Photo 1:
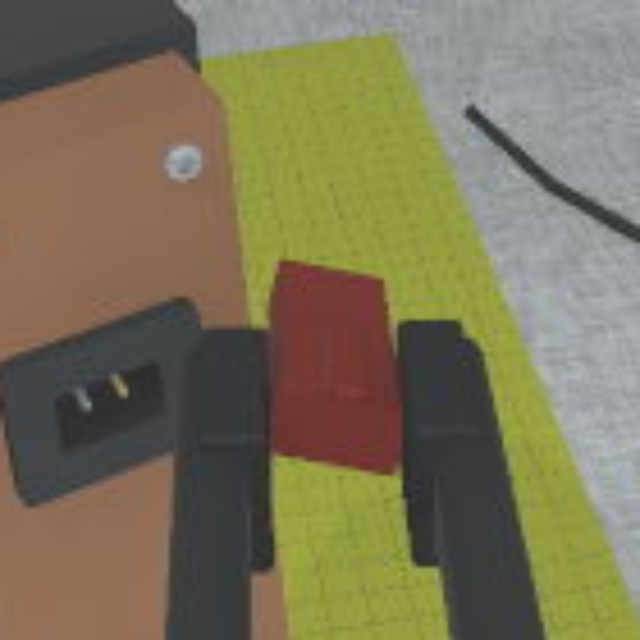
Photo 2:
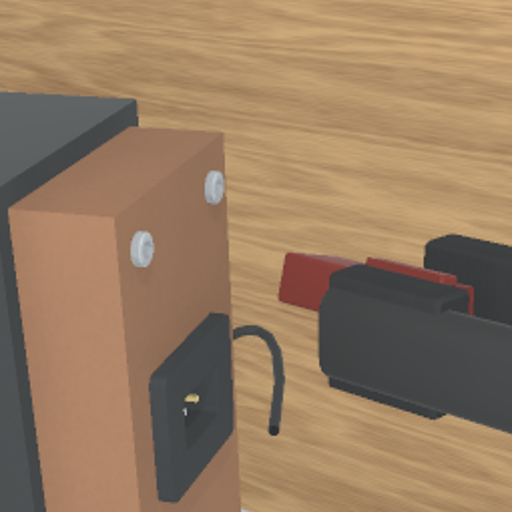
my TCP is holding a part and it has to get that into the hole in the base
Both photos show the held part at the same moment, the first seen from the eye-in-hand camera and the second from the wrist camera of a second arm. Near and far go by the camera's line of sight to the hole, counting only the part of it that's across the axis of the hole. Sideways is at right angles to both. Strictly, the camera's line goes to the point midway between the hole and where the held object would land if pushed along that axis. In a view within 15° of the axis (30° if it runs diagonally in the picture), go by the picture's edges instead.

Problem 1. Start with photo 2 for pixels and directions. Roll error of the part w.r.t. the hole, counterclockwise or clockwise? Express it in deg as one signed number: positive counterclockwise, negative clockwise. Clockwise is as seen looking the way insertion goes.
-19
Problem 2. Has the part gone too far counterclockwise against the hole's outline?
No
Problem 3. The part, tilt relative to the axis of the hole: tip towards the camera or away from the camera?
away
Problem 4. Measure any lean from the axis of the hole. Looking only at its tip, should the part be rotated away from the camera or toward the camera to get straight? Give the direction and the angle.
Toward the camera, 24°
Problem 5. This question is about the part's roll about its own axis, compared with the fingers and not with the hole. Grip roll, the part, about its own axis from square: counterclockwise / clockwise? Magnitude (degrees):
15° clockwise
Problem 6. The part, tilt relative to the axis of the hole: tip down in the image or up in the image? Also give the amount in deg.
8° up
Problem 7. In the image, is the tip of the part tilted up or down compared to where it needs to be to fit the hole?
up
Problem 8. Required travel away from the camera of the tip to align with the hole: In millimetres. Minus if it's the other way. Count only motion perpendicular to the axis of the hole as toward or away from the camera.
-17
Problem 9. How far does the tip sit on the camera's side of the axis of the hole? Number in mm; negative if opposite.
-17
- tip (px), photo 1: (325, 293)
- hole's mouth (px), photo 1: (111, 407)
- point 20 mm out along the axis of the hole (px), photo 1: (186, 520)
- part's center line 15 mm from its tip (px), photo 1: (332, 378)
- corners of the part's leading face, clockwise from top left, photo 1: (280, 256), (385, 277), (369, 330), (265, 309)
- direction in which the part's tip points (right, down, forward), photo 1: [-0.02, -0.36, 0.93]
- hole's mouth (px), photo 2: (202, 406)
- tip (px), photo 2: (307, 278)
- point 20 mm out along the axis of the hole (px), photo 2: (350, 425)
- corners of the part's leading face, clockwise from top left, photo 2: (284, 251), (338, 256), (330, 303), (275, 301)
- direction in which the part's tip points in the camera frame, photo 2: [-0.71, -0.31, 0.63]
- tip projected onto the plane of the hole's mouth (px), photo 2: (257, 273)
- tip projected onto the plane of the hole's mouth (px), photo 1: (294, 260)
